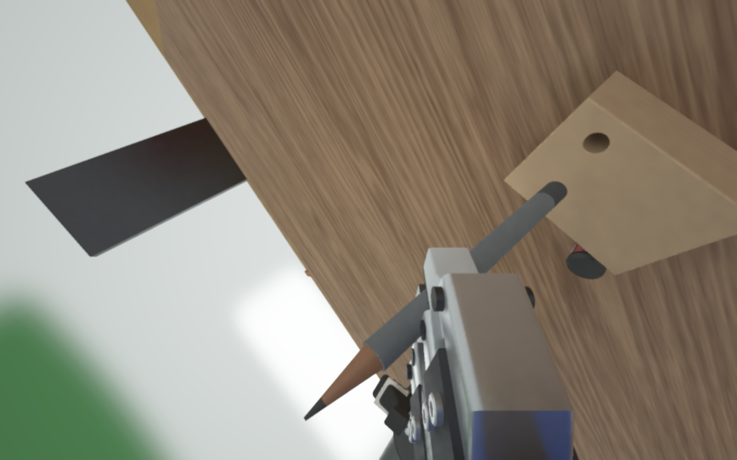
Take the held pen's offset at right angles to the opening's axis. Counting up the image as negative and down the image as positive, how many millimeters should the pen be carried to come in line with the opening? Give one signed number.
-8.6 mm

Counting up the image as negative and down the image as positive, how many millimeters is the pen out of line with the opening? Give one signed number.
+8.6 mm

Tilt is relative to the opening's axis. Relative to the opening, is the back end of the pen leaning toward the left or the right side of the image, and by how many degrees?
Toward the left side, 4.6 degrees

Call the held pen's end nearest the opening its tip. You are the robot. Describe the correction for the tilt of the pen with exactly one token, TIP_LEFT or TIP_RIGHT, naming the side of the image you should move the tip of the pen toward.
TIP_LEFT

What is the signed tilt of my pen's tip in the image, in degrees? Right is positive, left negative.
4.6°

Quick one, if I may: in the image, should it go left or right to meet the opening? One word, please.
right

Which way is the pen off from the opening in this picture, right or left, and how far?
Left, 1.1 mm
